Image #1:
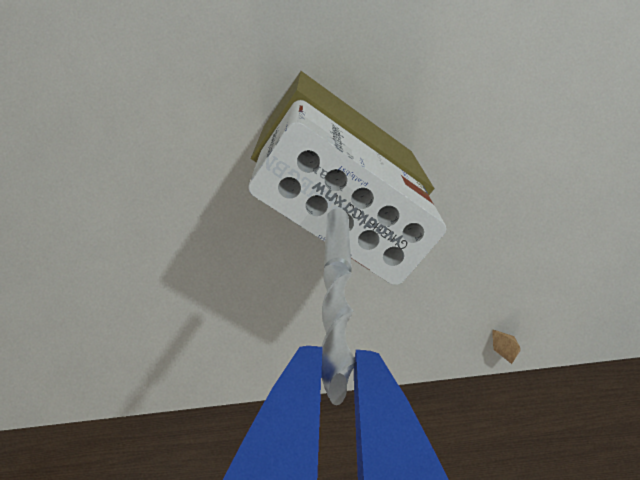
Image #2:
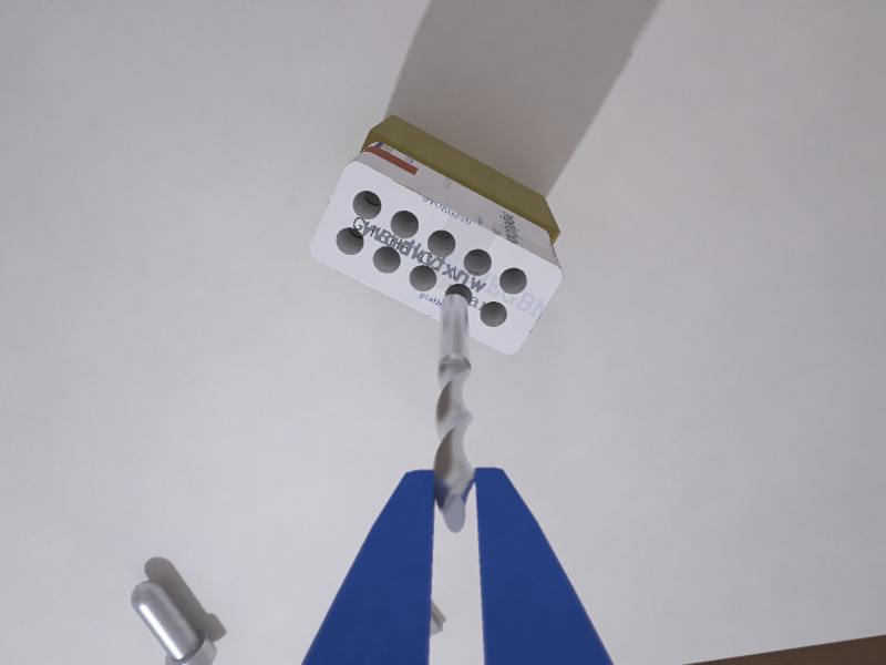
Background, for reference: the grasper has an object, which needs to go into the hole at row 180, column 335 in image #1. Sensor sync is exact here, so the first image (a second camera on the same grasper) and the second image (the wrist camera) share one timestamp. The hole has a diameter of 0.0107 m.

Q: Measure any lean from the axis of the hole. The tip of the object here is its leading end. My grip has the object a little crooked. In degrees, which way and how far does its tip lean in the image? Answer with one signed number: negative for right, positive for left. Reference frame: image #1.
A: -1.9°

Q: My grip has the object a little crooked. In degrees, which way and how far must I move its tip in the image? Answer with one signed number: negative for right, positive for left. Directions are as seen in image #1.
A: 1.9°

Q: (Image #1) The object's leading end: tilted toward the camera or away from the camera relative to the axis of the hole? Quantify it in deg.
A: away, 1.0 degrees

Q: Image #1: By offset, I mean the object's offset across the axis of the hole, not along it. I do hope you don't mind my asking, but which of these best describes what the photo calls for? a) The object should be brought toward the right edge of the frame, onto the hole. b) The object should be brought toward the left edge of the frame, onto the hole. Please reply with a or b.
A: a

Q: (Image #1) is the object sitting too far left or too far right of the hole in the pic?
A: too far left

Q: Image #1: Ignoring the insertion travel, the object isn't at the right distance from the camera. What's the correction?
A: Bring it closer to the camera.

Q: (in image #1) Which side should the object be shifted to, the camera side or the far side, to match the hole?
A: The camera side, 7 mm.

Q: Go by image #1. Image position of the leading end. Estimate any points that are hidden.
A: [337, 218]

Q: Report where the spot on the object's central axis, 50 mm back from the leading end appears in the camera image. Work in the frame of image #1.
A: [337, 272]

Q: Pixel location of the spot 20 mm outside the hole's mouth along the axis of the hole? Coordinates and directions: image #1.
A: [337, 194]

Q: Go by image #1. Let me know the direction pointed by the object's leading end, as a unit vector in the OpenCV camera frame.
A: [0.01, -0.40, 0.92]

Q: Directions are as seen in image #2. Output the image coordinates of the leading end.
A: [454, 305]

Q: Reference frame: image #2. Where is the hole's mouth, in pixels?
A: [458, 296]

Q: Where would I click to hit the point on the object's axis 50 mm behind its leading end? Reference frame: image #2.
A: [454, 371]

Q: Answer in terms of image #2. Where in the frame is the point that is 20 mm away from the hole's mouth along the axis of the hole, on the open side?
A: [456, 315]

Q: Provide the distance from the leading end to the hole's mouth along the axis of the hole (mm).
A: 29 mm

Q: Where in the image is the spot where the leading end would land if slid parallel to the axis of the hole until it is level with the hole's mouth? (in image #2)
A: [456, 279]

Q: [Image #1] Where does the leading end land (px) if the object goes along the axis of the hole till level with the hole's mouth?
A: [335, 194]

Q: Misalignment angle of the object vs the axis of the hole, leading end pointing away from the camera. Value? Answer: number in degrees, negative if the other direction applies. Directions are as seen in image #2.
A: -0.3

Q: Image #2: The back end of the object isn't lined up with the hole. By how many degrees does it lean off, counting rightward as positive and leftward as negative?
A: +2.1°

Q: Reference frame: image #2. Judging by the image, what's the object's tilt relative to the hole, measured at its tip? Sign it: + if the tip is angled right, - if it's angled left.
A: -2.1°
